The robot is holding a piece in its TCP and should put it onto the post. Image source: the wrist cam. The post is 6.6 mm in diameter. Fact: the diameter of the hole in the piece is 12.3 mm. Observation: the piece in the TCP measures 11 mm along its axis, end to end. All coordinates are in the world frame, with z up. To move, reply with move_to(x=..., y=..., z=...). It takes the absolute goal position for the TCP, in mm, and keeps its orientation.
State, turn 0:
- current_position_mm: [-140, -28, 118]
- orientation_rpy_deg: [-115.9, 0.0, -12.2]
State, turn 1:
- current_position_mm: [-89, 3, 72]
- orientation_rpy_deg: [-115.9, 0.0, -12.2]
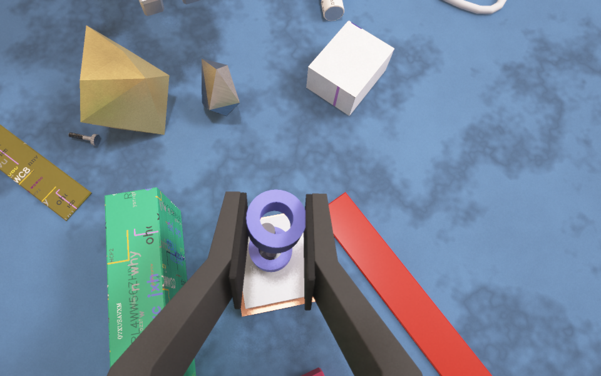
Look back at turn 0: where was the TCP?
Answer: [-140, -28, 118]
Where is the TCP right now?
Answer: [-89, 3, 72]
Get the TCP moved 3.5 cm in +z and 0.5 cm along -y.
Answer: move_to(x=-89, y=-2, z=107)
